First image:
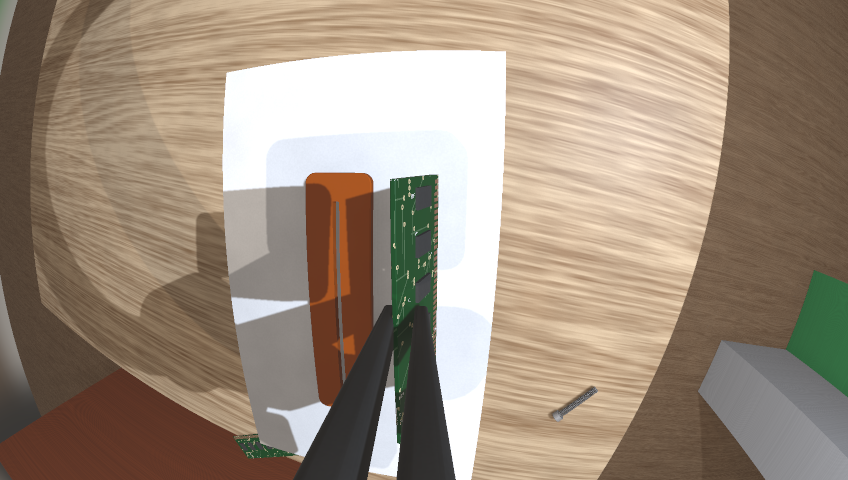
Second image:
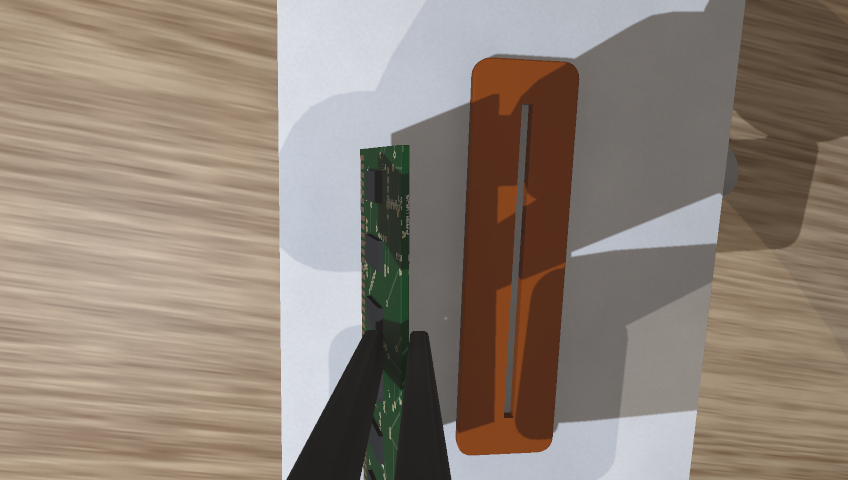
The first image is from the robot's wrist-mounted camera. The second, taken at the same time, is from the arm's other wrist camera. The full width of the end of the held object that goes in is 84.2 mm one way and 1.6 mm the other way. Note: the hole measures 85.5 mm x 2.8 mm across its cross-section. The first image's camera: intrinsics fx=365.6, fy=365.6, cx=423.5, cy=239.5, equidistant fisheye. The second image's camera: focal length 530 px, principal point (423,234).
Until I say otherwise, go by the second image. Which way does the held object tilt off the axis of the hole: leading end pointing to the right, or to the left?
Left
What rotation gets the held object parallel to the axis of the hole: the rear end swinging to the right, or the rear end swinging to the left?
Left
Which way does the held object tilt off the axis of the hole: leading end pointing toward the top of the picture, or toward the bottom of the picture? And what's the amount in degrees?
1 degree down
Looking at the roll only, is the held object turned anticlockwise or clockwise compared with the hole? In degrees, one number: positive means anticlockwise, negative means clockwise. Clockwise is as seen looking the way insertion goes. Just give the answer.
1
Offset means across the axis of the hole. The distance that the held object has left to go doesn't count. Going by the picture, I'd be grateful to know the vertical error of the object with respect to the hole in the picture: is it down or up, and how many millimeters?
Down, 10.8 mm
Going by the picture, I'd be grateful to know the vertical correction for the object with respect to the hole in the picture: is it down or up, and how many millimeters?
Up, 10.8 mm
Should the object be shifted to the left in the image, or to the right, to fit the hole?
It should be shifted to the right.
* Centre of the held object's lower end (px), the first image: (435,293)
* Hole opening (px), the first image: (338,306)
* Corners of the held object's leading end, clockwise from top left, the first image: (434,180), (438,180), (435,386), (431,385)
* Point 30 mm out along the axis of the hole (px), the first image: (305,337)
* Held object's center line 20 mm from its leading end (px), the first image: (414,315)
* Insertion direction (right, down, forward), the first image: [0.16, -0.19, 0.97]
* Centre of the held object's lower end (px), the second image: (364,322)
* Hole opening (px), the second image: (517,268)
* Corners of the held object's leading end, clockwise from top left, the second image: (360,157), (366,157), (369,474), (363,475)
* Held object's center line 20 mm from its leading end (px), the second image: (385,349)
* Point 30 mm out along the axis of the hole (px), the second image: (561,299)
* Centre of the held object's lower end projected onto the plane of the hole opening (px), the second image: (364,313)
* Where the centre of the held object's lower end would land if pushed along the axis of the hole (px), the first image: (437,287)
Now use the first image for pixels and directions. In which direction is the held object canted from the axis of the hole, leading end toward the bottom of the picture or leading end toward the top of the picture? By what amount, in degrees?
1 degree up
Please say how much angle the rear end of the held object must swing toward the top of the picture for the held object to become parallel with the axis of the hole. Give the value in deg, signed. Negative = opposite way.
1
